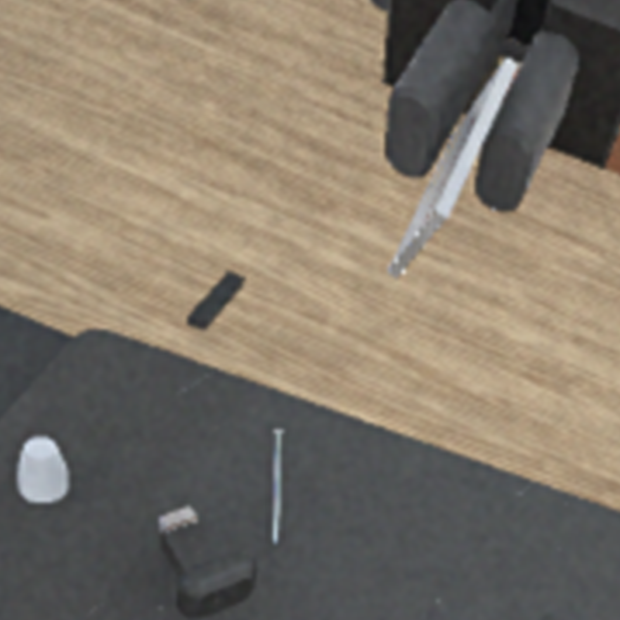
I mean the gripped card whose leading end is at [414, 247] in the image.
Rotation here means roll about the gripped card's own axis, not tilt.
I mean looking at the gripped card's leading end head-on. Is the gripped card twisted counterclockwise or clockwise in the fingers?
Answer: Clockwise
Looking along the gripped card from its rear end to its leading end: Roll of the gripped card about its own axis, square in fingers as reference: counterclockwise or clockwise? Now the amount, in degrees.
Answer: 18.8 deg counterclockwise
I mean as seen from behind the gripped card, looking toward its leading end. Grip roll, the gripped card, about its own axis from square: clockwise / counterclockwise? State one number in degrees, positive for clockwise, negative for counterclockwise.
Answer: -18.8
